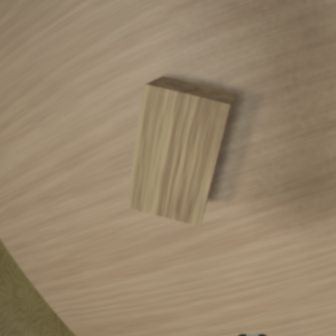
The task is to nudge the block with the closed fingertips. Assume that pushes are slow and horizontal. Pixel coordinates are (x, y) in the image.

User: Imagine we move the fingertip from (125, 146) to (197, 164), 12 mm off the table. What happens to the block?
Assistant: It slides, and turns counterclockwise by about 40° (seen from above).
